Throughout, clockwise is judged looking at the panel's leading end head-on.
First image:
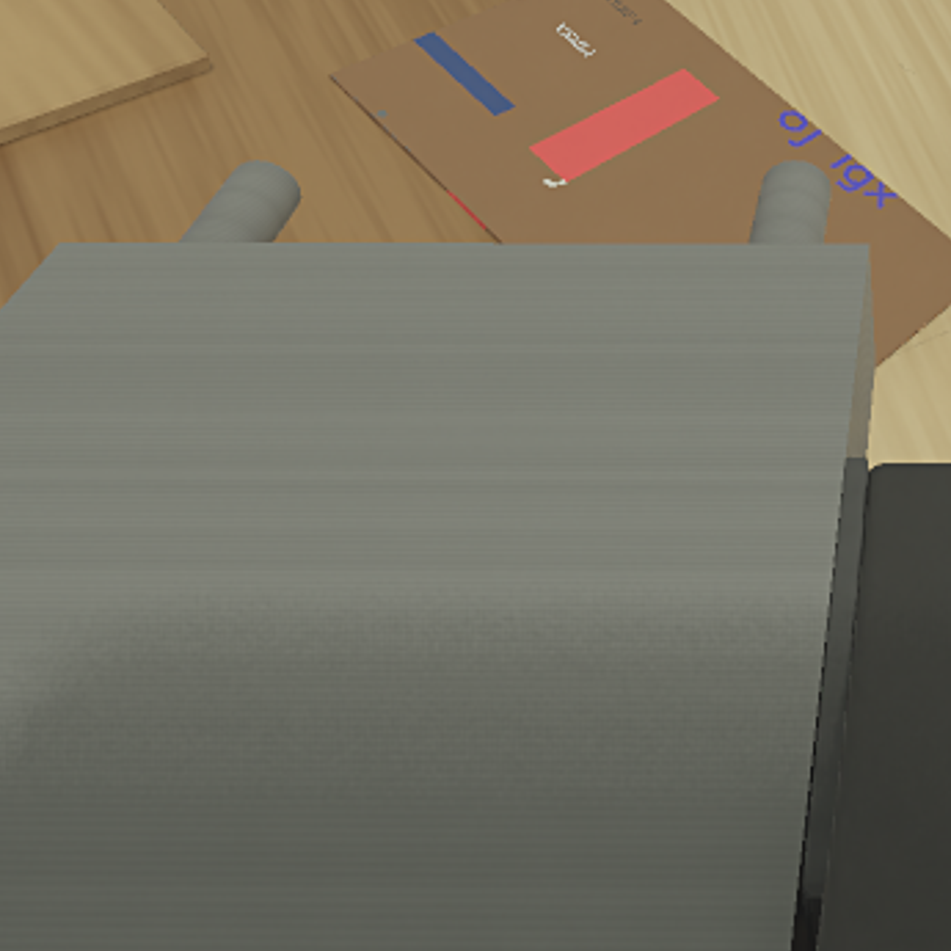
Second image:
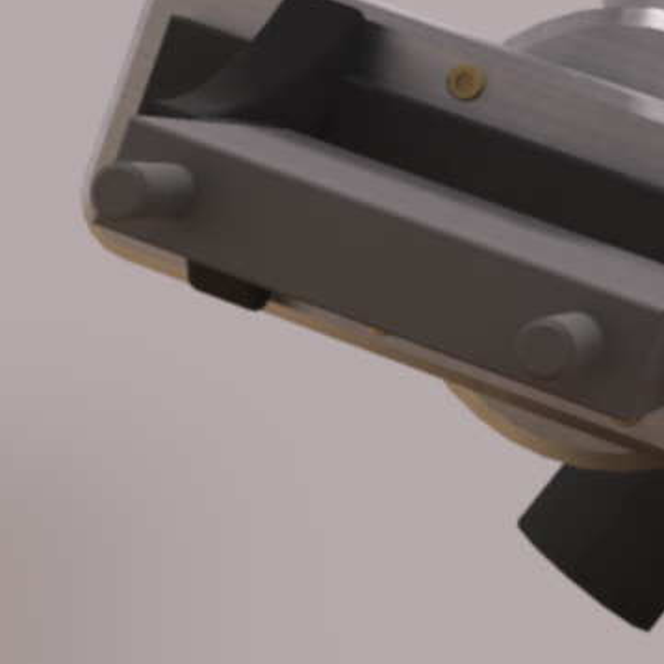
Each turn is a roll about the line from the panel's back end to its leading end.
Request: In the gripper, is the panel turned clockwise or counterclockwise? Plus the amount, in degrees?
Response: 0°
